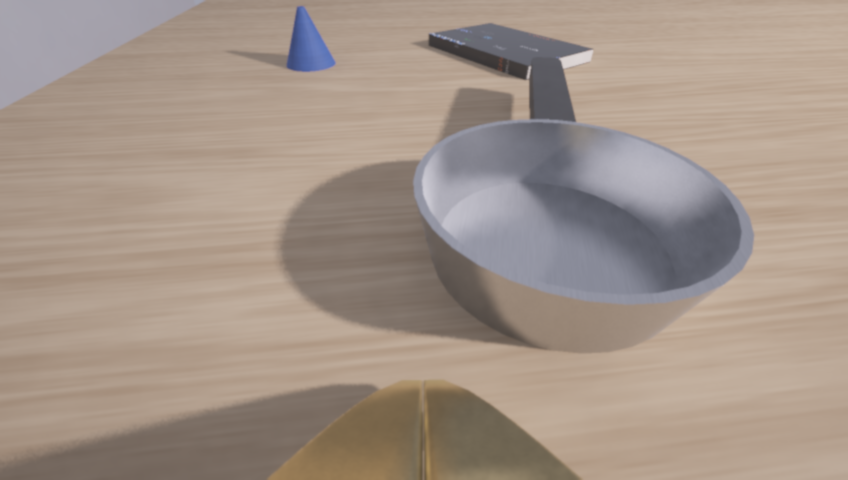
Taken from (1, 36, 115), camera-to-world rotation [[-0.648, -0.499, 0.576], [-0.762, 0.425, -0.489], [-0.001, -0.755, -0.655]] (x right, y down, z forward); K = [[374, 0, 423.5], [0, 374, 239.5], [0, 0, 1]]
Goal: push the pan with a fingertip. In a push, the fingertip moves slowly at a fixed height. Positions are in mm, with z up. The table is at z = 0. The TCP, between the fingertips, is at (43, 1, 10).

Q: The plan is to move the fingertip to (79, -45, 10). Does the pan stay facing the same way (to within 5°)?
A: No
